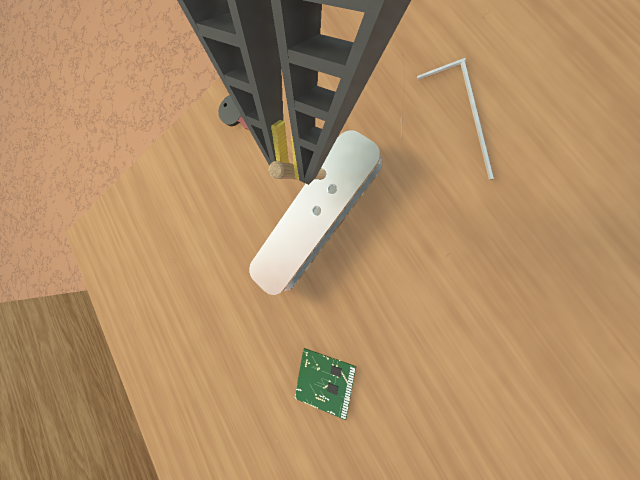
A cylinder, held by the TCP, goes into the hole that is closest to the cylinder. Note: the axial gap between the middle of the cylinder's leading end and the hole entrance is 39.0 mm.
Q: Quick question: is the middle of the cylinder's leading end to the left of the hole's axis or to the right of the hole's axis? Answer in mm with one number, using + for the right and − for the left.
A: 5.2

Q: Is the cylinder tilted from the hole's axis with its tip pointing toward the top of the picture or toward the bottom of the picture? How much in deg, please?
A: 13.2° up

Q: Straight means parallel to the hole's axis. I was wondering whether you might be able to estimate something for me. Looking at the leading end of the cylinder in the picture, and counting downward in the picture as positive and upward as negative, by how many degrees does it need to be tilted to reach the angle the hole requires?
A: +13.2°

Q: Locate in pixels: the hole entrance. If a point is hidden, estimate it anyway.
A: x=332, y=188

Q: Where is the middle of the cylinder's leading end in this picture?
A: x=321, y=174

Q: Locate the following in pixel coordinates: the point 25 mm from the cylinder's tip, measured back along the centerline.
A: x=303, y=172

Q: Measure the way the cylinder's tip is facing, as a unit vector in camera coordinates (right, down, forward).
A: [0.32, -0.21, 0.92]

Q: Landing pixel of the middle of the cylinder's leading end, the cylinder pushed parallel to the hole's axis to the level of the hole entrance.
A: x=339, y=188

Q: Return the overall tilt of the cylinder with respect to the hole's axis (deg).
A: 13.2
